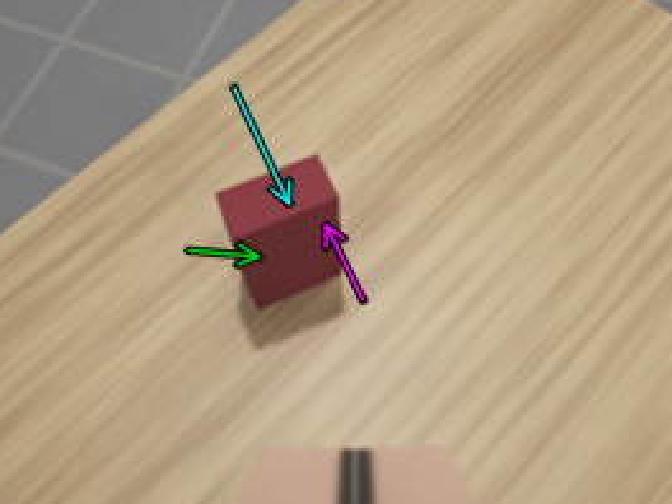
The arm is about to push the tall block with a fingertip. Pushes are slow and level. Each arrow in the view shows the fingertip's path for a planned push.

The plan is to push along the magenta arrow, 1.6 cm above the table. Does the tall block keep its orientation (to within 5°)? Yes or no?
No
